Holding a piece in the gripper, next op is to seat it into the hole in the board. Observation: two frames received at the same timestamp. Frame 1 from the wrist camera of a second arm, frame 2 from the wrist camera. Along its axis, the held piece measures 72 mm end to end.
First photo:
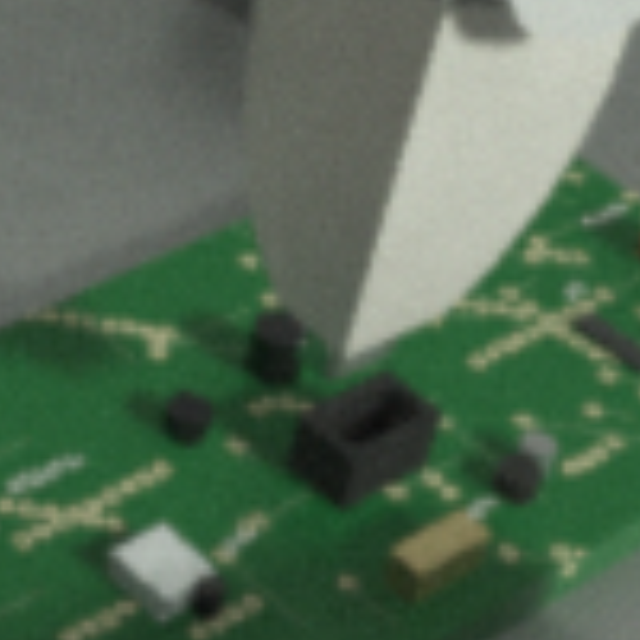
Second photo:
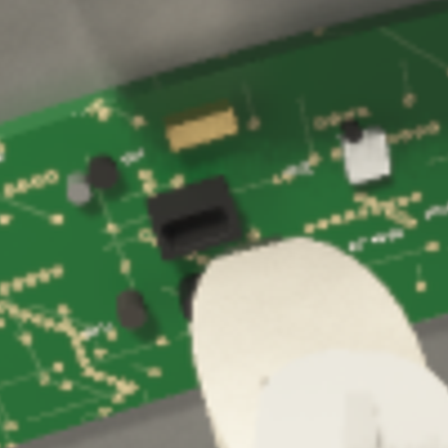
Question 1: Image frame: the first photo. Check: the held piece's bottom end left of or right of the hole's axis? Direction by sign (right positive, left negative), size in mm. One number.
-4.1
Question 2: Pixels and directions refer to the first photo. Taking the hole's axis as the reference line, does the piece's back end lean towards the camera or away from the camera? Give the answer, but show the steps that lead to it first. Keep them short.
If it were straight, the piece would be seen about 52° from end-on
It's seen about 50° from end-on
Its back end leans 52 - 50 = 2° towards the camera, so its leading end points away from the camera
Answer: towards
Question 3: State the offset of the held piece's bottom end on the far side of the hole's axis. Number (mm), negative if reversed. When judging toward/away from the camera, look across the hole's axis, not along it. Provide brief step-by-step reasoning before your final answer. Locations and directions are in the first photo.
The first photo: leading end at (345, 354), hole at (371, 413)
The second photo: leading end at (254, 254), hole at (196, 229)
Let g be the gap along the axis, d the offset away from the first photo's camera, and s the offset to the right in the first photo
s ≈ -4.1 mm
In the first photo it looks 5.0 mm out along the axis: 0.77 g + 0.64 d + 0.01 s = 5.0
In the second photo it looks 7.5 mm across the axis (right is positive): -0.82 d - 0.57 s = 7.5
Solving: g = 11.8 mm, d = -6.3 mm
Answer: -6.3
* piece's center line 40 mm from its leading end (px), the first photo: (442, 22)
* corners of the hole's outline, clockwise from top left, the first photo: (317, 416), (386, 381), (424, 410), (355, 447)
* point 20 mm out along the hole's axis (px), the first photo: (416, 263)
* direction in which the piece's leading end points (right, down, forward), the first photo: [-0.08, 0.74, 0.67]
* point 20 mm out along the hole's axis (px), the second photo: (215, 298)
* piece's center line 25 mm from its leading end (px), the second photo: (290, 346)
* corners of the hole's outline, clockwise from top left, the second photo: (160, 225), (224, 205), (232, 233), (169, 252)
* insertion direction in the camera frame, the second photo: [-0.25, -0.68, 0.69]
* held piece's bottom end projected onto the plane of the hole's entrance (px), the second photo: (241, 216)
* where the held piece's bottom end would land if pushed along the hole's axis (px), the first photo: (321, 439)
